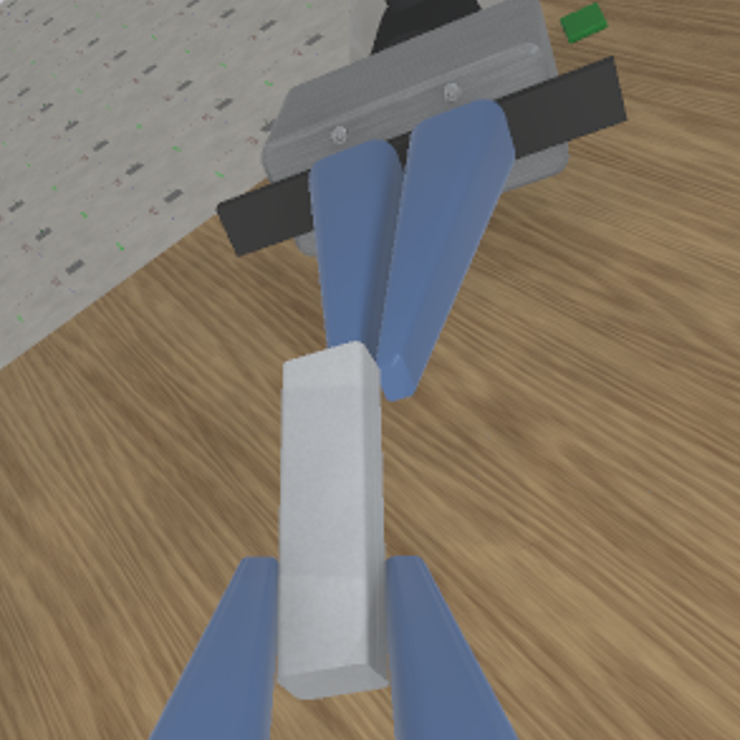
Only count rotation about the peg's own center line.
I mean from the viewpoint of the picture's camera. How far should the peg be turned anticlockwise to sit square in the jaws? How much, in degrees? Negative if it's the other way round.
-24
